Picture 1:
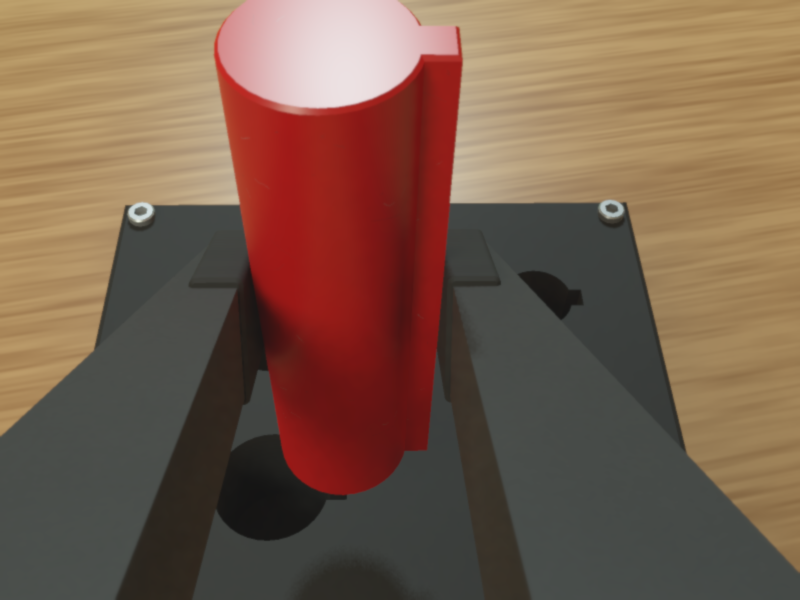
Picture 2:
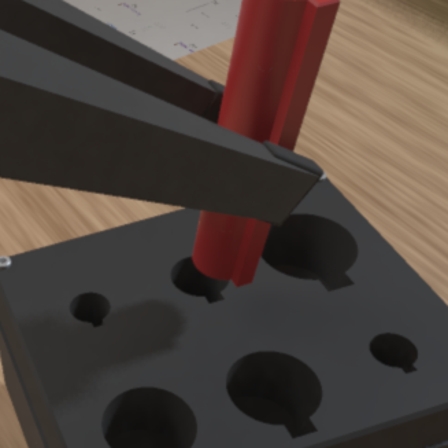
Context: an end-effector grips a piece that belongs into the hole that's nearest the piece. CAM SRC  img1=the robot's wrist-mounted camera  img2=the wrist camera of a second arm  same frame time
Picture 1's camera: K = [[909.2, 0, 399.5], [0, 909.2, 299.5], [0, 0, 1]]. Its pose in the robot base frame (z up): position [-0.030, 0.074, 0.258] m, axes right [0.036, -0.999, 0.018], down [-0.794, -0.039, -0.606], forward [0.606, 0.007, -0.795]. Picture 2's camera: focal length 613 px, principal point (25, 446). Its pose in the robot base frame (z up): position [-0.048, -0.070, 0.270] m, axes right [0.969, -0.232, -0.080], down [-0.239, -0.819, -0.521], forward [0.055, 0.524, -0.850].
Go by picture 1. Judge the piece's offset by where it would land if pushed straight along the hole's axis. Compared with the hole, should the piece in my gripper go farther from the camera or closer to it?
It should go farther from the camera.
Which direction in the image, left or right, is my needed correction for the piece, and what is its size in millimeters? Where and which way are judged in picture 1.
Left, 15.0 mm
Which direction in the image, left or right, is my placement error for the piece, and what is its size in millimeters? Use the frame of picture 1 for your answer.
Right, 15.0 mm
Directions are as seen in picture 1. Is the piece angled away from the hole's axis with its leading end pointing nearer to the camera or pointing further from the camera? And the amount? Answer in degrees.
0°
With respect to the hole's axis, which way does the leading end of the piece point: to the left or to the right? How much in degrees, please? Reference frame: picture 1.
0°
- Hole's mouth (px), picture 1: (271, 485)
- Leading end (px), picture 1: (344, 438)
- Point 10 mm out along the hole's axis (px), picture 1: (266, 462)
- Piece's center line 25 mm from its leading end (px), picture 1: (339, 362)
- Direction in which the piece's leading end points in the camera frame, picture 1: [-0.02, 0.61, 0.80]
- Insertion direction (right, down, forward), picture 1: [-0.02, 0.61, 0.80]
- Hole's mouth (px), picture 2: (199, 275)
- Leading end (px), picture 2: (224, 258)
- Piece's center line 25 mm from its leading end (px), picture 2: (239, 198)
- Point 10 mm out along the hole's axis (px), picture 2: (204, 256)
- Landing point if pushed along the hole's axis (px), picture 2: (213, 303)
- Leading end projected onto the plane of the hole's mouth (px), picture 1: (347, 491)
